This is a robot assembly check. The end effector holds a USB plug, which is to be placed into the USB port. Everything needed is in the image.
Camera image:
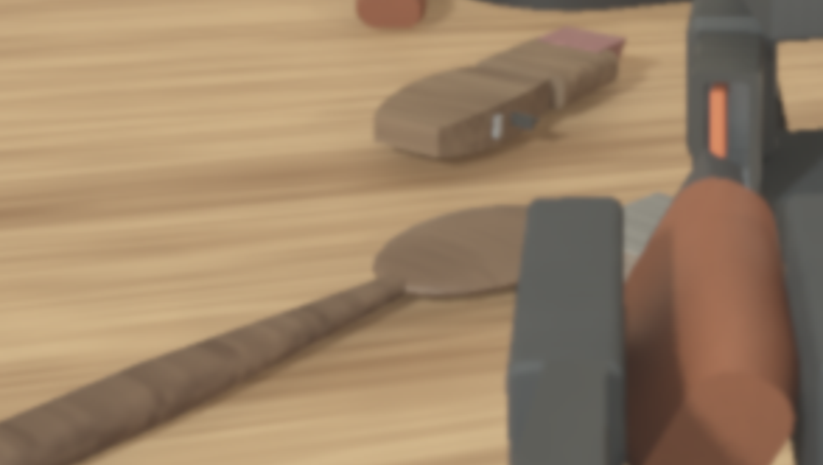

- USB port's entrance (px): (725, 137)
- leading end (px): (694, 205)
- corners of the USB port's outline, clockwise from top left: (703, 82), (748, 83), (748, 191), (703, 190)
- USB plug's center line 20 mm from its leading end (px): (702, 298)
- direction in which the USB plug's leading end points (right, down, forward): [0.01, -0.25, 0.97]
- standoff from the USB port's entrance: 13.1 mm
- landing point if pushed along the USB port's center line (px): (701, 155)
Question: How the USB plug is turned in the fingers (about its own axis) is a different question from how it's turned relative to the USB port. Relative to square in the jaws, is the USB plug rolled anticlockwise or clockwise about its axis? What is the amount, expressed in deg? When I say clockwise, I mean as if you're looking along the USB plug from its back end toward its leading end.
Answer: 30.1 degrees clockwise
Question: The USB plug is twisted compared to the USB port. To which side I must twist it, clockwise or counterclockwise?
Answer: Counterclockwise
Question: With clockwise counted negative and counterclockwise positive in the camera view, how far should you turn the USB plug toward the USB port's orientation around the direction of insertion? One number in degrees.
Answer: +30.1°
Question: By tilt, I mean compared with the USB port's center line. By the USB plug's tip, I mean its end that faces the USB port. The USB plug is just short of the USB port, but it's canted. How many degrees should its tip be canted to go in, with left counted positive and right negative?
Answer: -5.5°
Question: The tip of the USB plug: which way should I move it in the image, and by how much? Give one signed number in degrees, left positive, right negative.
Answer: -5.5°
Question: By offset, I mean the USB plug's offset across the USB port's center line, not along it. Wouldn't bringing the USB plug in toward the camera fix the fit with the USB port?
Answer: Yes
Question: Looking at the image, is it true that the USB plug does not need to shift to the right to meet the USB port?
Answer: No
